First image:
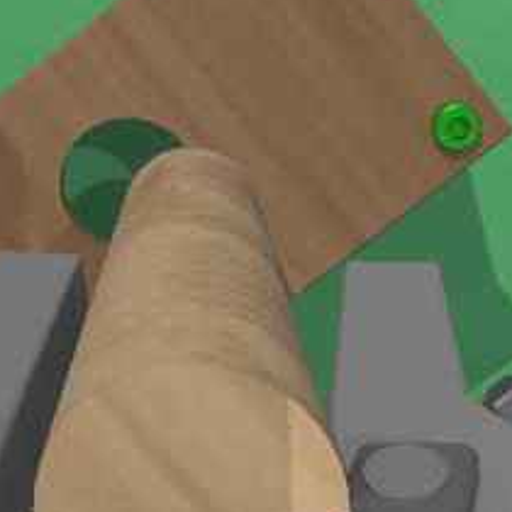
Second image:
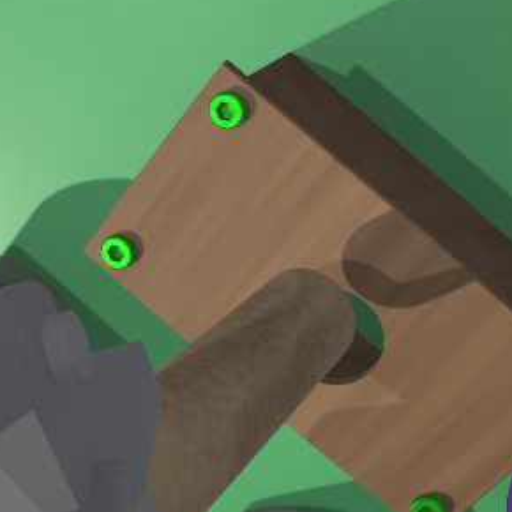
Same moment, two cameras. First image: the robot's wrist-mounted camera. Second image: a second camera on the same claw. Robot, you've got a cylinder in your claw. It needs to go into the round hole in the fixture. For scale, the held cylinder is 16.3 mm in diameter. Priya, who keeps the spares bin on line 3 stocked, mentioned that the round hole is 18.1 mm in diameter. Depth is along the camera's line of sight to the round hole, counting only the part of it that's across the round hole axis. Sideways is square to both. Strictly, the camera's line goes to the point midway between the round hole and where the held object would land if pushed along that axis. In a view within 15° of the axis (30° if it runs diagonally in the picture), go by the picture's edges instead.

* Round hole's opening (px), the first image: [129, 187]
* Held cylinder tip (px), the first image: [191, 215]
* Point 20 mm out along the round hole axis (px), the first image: [111, 234]
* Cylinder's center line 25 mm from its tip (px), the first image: [191, 256]
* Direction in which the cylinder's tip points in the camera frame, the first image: [-0.18, 0.02, 0.98]
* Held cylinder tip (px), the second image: [305, 317]
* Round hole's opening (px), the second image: [331, 337]
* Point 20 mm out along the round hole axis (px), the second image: [305, 390]
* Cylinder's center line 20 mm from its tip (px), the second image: [254, 367]
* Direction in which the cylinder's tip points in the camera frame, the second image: [0.39, -0.24, 0.89]
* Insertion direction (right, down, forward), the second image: [0.26, -0.28, 0.92]
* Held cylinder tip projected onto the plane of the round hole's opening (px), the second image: [321, 290]
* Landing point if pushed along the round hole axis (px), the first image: [197, 188]
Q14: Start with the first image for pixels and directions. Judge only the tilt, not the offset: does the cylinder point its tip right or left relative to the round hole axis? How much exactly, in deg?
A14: Left, 1°
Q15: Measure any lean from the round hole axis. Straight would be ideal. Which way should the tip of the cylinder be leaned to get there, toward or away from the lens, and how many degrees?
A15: Toward the lens, 8°
